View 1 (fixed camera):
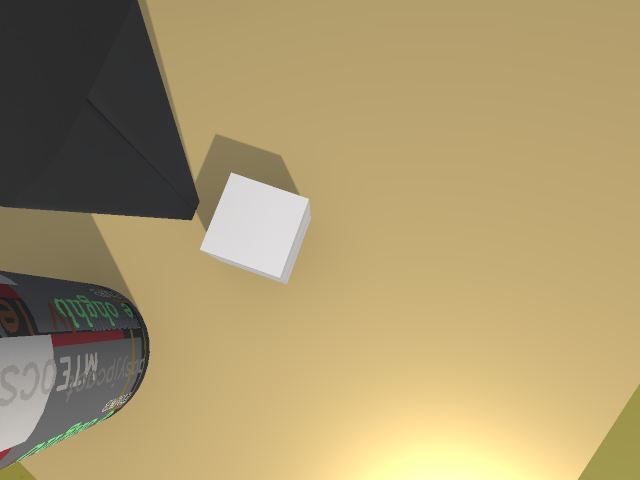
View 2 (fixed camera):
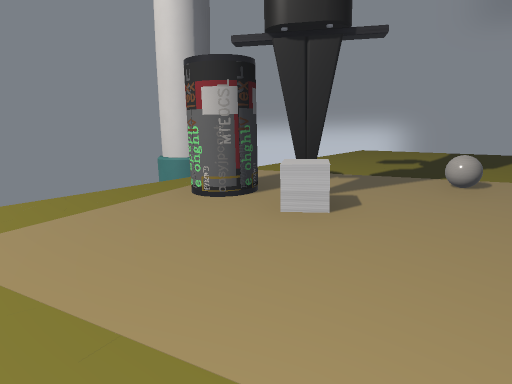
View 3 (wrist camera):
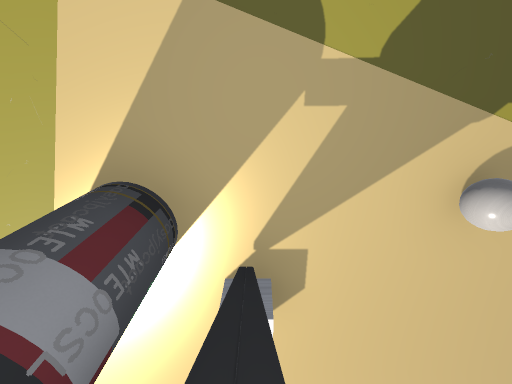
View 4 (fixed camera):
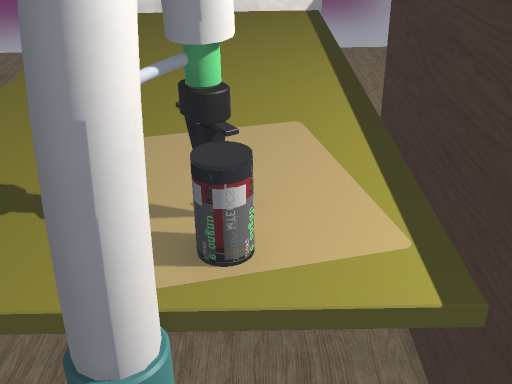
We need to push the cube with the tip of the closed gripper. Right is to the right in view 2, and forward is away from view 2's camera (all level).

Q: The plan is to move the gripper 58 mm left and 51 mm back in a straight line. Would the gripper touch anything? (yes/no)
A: yes
